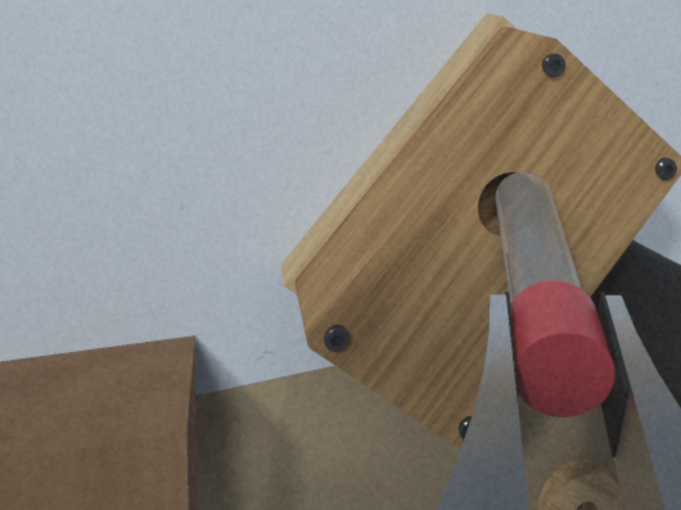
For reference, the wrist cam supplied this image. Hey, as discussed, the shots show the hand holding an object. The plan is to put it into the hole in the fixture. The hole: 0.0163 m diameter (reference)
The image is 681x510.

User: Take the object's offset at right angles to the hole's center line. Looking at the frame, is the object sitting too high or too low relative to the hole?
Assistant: Too high

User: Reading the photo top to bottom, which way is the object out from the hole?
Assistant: Toward the top

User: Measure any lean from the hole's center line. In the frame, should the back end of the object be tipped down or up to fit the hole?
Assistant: up

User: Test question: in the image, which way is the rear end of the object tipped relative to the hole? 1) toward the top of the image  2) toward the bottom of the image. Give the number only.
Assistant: 2

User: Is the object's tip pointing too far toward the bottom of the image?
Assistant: No

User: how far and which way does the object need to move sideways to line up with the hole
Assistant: 2 mm left

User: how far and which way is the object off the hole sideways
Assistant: 2 mm right

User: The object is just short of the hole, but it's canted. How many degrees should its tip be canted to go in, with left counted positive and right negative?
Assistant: +17°

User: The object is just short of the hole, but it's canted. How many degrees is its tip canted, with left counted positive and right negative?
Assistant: -17°
